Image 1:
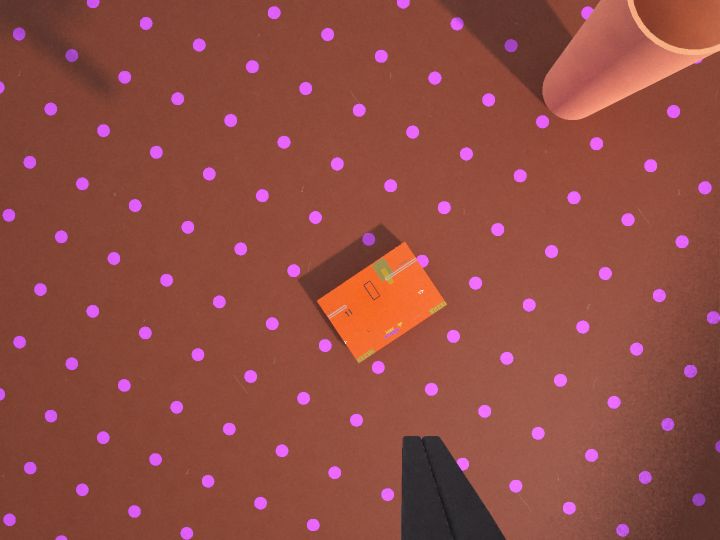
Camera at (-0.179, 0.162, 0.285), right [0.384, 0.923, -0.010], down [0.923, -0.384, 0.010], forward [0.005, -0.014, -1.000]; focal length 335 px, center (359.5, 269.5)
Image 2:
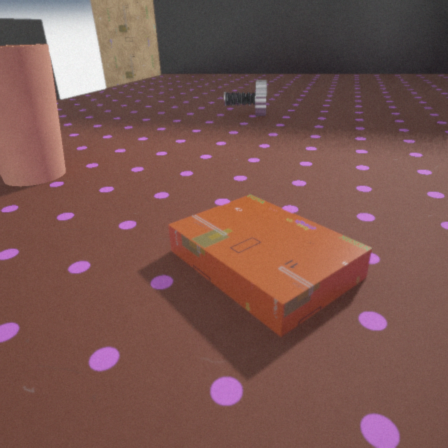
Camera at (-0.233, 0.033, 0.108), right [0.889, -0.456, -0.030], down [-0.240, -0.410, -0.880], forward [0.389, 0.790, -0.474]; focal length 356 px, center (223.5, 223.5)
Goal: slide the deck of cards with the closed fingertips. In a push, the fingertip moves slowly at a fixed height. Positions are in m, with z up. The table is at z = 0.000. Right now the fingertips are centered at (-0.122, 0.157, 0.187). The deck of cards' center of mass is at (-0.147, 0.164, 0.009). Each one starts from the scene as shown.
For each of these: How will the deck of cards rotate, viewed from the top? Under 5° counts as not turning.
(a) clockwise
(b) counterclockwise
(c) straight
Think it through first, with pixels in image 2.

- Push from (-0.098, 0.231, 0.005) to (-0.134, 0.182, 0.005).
Center of mass: (262, 249)
Path: (268, 193) to (264, 235)
The line of the push goes through the center of mass.
The fingertip meets that side 43° from head-on, so it slides along it, and the force ends up right of the center of mass.
That turns it counterclockwise.
Answer: b

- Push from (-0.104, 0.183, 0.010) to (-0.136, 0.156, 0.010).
Center of mass: (262, 249)
Path: (305, 214) to (288, 249)
Looking along the push, its line passes 0.013 m left of the center of mass.
Pushing on the left turns it clockwise.
Answer: a
